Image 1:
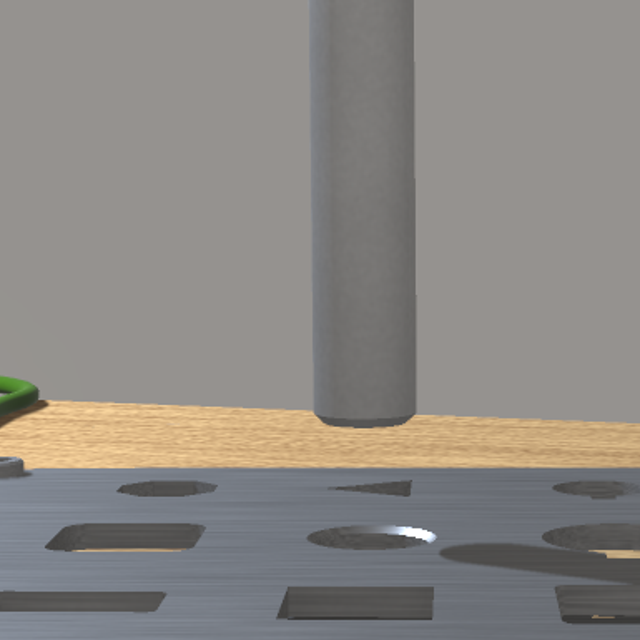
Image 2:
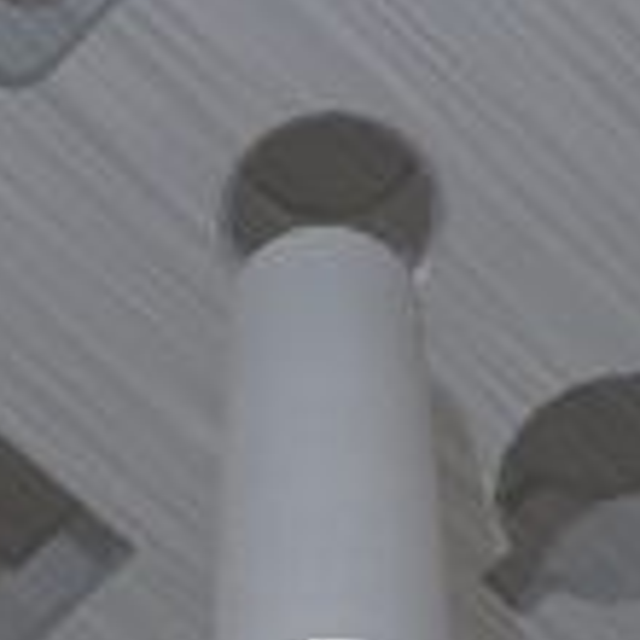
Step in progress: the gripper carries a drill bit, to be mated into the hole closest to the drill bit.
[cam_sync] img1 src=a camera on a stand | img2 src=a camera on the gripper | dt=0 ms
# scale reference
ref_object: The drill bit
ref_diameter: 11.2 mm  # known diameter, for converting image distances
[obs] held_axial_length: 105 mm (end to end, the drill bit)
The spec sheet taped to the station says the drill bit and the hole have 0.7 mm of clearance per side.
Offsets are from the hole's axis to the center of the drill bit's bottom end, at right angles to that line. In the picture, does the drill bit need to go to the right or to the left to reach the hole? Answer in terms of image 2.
It needs to go to the right.

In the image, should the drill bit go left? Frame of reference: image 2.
No
